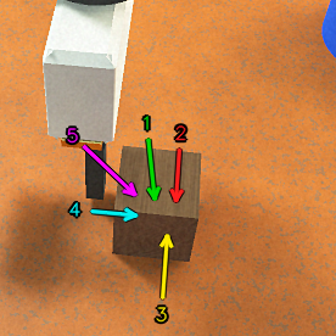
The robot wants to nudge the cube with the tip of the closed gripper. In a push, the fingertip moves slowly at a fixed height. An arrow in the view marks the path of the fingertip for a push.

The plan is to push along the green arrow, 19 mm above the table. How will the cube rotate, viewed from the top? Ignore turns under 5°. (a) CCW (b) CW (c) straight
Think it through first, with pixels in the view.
The push goes from [148, 140] to [154, 198].
In the view, it goes mostly down.
The center of mass is at [156, 204]. Projected to the push's height, it's at [155, 210].
The push's line passes through the center of mass.
Pushing down, through the center of mass, slides it with almost no turn.
Answer: c
